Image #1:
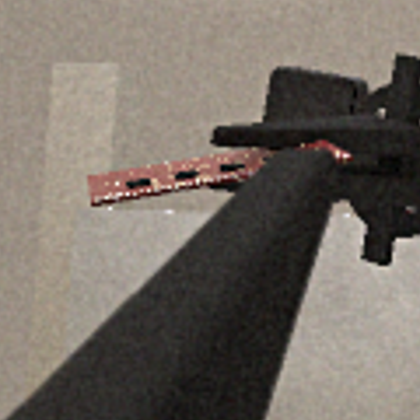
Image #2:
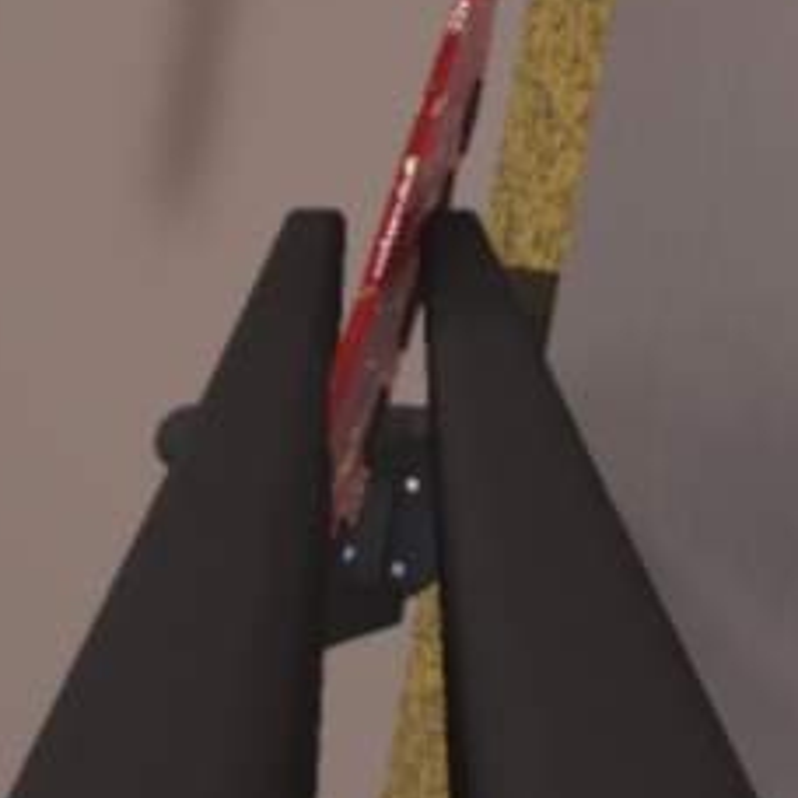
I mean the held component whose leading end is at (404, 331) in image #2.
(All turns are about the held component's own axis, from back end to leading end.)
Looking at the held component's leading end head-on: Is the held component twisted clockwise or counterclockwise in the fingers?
Counterclockwise

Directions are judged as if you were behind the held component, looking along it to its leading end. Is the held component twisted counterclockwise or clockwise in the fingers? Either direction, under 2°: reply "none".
Clockwise

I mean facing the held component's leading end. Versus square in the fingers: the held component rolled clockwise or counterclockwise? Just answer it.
Counterclockwise

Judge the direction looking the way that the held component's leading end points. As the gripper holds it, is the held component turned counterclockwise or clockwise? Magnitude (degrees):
17° clockwise
